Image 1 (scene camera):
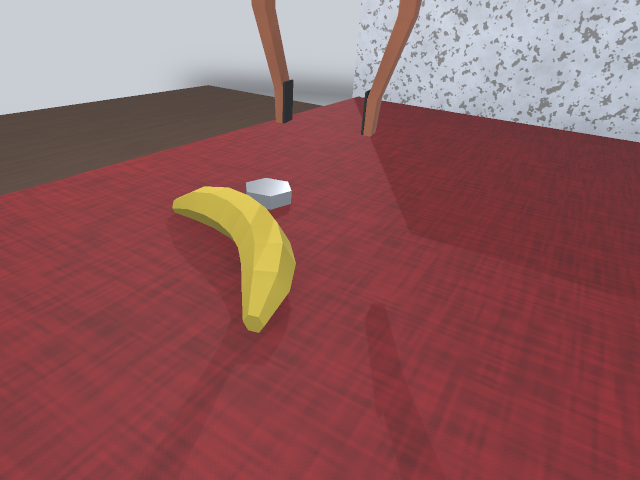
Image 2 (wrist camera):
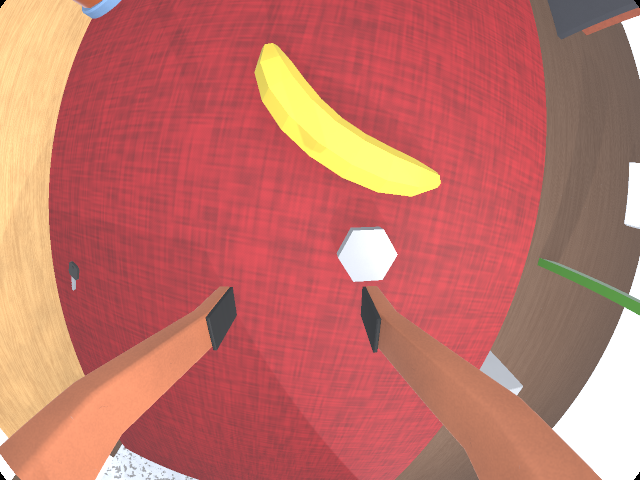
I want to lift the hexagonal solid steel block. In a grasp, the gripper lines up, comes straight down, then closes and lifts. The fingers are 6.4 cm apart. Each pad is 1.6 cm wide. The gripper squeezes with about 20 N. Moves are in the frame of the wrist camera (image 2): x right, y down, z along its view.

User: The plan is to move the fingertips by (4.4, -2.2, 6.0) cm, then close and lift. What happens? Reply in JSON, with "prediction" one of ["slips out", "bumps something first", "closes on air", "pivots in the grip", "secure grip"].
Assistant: {"prediction": "secure grip"}

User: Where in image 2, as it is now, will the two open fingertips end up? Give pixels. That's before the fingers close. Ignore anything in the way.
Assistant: (321, 252) and (405, 250)

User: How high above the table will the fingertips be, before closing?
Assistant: 0.8 cm
